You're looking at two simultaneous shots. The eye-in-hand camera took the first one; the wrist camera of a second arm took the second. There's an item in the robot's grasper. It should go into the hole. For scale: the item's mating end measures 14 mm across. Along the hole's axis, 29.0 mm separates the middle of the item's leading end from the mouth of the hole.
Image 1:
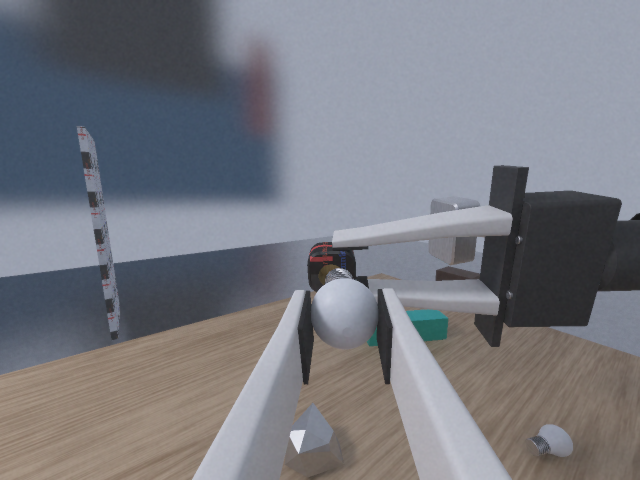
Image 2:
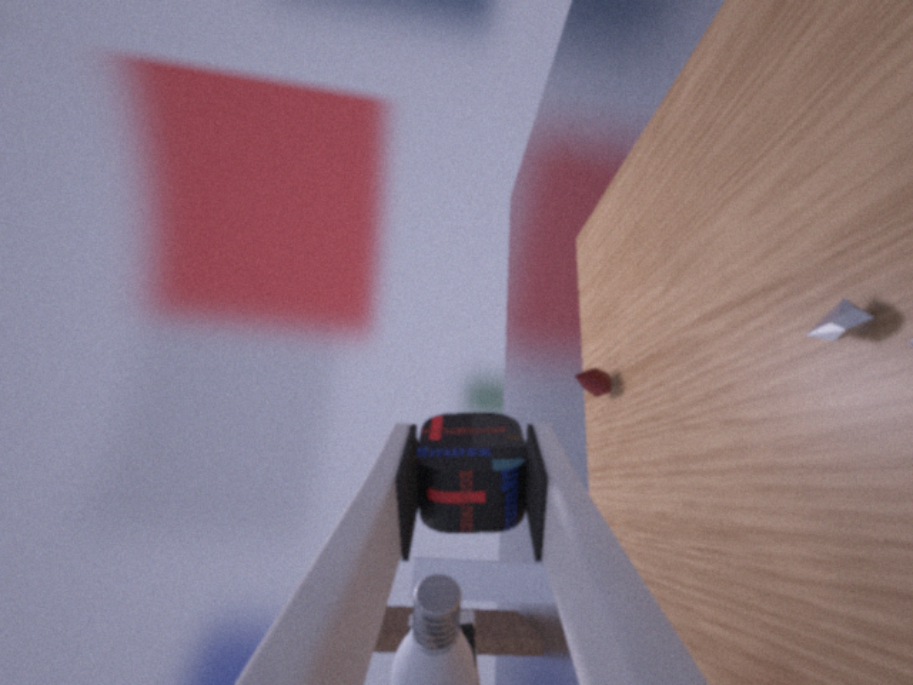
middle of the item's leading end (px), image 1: (338, 281)
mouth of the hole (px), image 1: (331, 276)
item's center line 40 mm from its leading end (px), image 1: (347, 328)
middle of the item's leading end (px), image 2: (438, 592)
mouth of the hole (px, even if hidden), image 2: (477, 495)
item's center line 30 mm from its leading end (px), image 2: (433, 673)
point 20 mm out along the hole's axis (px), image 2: (477, 553)
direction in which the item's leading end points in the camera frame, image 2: [0.07, -0.97, -0.22]
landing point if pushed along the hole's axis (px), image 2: (435, 507)
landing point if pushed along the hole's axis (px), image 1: (337, 258)
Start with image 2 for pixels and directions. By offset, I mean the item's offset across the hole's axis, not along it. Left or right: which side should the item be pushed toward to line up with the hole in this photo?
right
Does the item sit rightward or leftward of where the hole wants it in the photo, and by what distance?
Leftward, 12 mm
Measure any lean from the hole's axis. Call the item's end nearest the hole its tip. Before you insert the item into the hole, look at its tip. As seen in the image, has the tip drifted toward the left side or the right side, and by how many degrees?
The right side, 4 degrees
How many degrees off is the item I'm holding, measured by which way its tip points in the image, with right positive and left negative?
4°
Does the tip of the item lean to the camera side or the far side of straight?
It leans to the far side, by 3°.
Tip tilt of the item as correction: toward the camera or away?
As correction, the tip should be tilted 3° toward the camera.
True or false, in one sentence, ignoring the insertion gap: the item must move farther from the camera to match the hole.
True, it must move farther from the camera.
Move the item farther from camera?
Yes
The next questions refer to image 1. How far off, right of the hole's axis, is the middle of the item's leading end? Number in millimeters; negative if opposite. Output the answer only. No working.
+4
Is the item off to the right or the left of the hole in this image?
The right
